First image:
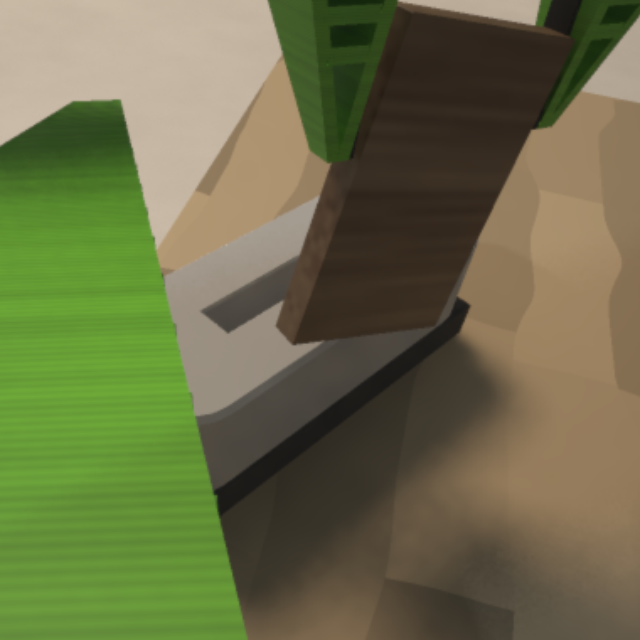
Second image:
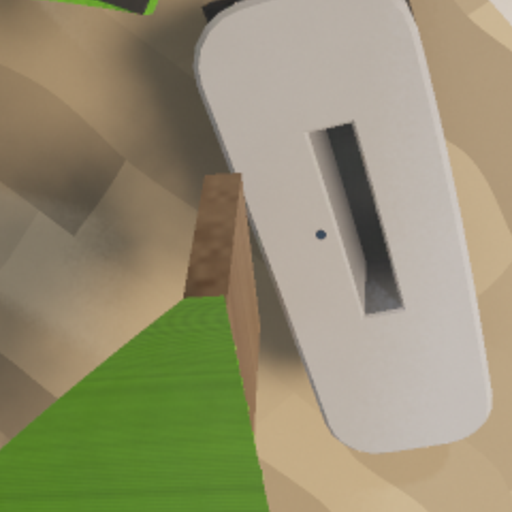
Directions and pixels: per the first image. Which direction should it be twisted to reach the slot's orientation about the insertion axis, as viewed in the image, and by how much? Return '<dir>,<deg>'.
counterclockwise,15.5

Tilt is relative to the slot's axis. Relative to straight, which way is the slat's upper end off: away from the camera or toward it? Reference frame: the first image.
Its upper end is off away from the camera.

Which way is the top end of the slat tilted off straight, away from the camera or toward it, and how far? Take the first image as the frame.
Away from the camera, 12.3 degrees

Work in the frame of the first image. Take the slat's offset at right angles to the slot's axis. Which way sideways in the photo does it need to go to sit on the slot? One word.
left

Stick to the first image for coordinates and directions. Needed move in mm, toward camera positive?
-14.7 mm

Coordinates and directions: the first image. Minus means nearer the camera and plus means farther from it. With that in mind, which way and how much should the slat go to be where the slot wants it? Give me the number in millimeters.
+14.7 mm

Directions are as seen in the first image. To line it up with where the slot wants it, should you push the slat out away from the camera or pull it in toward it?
Push out

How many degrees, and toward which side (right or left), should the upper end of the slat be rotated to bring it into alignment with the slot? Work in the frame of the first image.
7.4° to the left

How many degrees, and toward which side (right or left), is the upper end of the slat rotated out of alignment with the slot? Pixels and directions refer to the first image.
7.4° to the right

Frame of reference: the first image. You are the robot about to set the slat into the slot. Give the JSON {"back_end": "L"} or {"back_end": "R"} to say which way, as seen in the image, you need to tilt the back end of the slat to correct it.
{"back_end": "L"}
